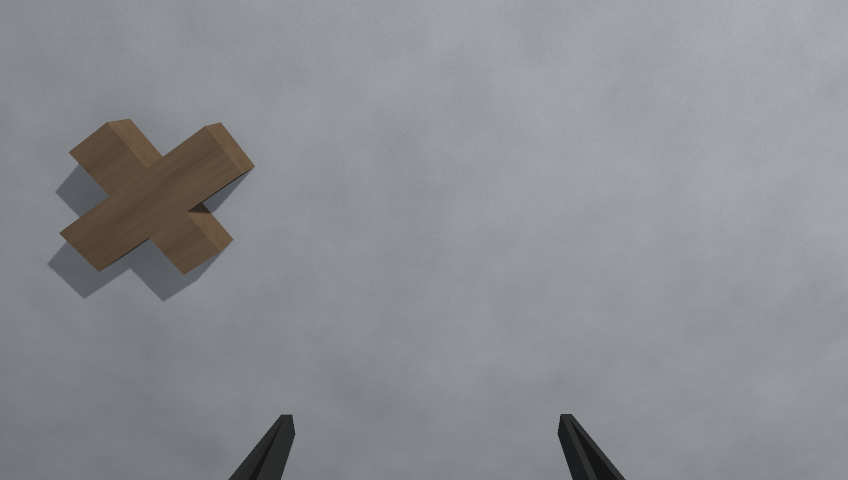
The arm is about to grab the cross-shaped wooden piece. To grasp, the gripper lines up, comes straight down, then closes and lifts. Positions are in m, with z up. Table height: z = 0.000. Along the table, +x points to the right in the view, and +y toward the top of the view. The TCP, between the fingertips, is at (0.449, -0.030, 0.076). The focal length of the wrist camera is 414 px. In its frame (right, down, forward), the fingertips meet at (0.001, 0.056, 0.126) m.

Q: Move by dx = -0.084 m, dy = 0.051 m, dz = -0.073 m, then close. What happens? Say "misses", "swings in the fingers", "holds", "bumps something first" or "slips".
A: bumps something first
